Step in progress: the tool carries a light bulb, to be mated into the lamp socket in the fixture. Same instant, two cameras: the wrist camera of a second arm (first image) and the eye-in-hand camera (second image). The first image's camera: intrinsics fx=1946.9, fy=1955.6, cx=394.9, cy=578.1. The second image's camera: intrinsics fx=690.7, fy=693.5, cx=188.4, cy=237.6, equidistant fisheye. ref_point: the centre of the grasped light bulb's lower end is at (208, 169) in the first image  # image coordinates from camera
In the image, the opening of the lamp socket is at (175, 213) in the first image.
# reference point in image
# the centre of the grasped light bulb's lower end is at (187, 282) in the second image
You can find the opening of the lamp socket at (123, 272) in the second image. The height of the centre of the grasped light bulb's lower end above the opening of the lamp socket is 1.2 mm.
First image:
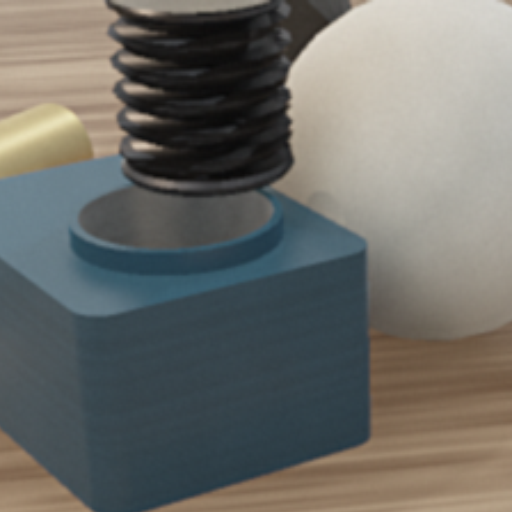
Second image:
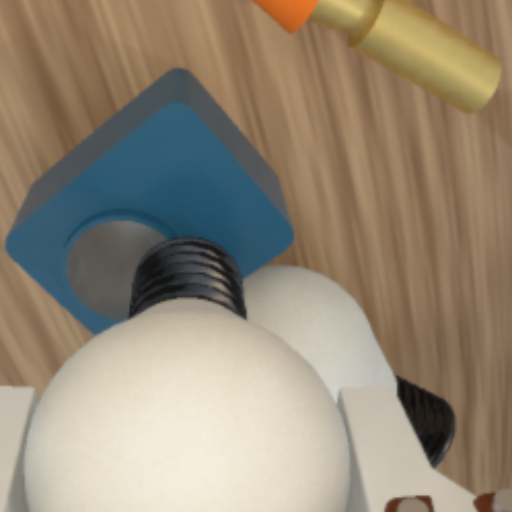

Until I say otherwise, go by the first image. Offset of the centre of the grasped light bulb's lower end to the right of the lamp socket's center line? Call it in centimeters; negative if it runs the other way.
+0.5
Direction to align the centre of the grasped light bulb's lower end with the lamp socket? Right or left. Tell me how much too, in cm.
left, 0.5 cm
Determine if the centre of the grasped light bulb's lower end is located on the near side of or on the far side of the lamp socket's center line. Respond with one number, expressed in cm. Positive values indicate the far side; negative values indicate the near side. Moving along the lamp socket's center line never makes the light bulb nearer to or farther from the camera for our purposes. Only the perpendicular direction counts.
+1.4
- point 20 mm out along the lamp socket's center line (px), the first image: (165, 70)
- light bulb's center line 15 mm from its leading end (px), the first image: (201, 66)
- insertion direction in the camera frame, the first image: [0.01, 0.86, 0.51]
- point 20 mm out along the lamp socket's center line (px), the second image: (116, 323)
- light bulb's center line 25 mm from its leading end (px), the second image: (187, 348)
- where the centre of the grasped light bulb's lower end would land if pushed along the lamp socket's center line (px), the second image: (187, 279)
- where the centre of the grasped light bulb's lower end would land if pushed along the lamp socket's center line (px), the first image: (208, 177)
